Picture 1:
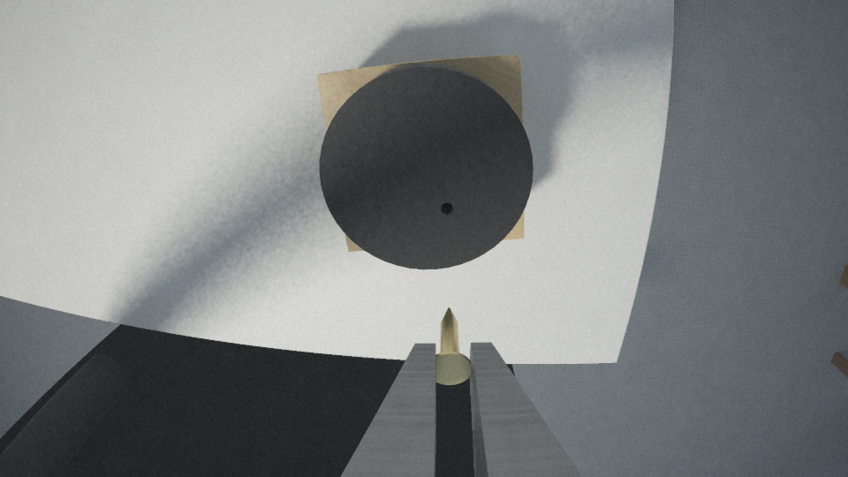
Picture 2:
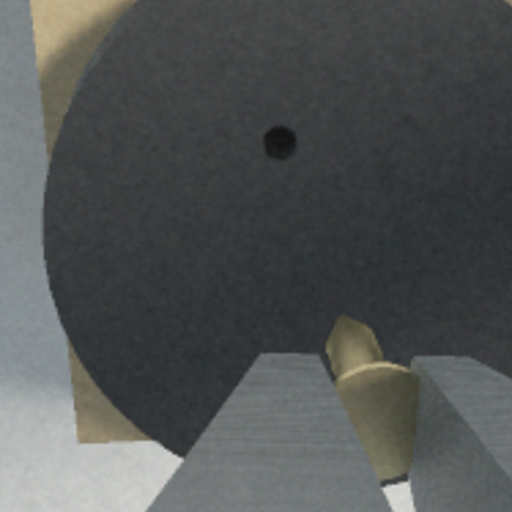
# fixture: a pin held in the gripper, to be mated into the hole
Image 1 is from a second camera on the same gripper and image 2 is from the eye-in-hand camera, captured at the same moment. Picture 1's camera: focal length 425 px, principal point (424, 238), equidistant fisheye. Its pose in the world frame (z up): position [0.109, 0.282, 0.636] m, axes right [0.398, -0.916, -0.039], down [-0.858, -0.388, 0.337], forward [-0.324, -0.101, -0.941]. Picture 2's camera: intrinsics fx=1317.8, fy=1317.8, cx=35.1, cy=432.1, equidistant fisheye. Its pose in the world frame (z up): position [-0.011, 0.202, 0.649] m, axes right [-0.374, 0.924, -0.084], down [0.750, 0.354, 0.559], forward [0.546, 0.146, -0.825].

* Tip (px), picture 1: (449, 308)
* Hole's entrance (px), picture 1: (447, 208)
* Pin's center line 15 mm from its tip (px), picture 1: (449, 338)
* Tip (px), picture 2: (342, 317)
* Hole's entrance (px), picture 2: (280, 143)
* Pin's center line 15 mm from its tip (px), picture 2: (360, 369)
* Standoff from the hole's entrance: 83.2 mm
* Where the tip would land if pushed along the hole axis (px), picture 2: (286, 144)
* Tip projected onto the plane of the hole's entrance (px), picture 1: (444, 208)

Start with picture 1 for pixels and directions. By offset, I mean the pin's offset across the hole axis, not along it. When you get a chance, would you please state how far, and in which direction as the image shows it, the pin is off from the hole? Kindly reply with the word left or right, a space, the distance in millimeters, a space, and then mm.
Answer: left 1.1 mm

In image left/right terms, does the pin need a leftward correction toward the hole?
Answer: No

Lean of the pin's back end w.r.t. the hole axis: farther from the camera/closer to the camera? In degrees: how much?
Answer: 0.1 deg farther

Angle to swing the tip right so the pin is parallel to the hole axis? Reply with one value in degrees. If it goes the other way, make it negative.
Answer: -0.9
